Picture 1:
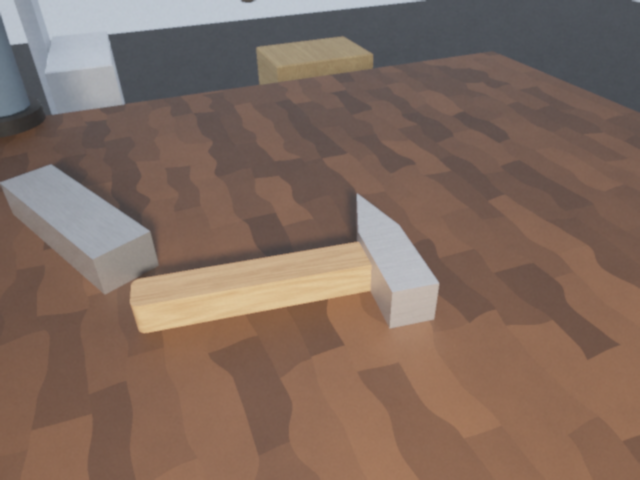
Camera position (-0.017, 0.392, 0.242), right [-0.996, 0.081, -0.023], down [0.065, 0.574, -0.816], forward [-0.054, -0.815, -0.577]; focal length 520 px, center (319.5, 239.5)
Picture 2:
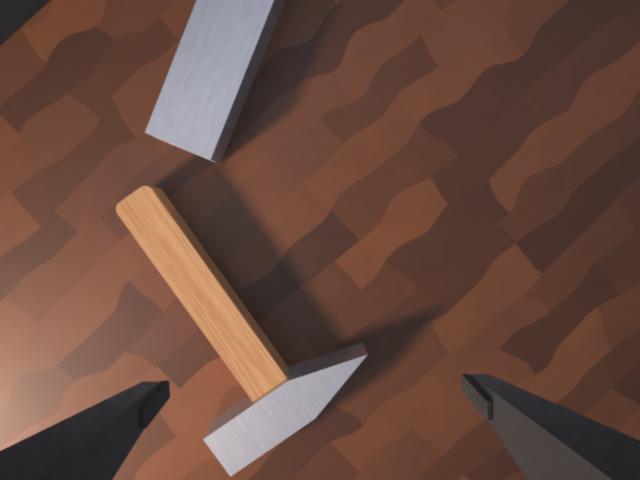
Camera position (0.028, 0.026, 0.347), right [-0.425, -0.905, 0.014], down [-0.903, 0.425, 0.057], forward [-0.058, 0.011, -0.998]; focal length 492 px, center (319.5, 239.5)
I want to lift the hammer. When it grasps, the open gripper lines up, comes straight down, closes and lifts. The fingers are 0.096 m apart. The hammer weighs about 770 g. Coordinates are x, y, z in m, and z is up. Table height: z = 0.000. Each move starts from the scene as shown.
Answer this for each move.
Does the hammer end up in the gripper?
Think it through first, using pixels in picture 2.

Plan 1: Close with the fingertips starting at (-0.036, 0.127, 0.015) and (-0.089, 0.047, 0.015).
Open fingertips: (218, 360) and (357, 379)
Their height above the table: 0.015 m
Way in: clear.
The fingers overlap it by 0.015 m from their tips.
They meet a corner or a slope.
That's too steep for friction to hold.
Answer: No

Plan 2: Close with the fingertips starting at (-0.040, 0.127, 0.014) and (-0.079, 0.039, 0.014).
Open fingertips: (221, 364) and (361, 361)
Their height above the table: 0.014 m
Way in: clear.
The fingers overlap it by 0.017 m from their tips.
They meet a corner or a slope.
That's too steep for friction to hold.
Answer: No
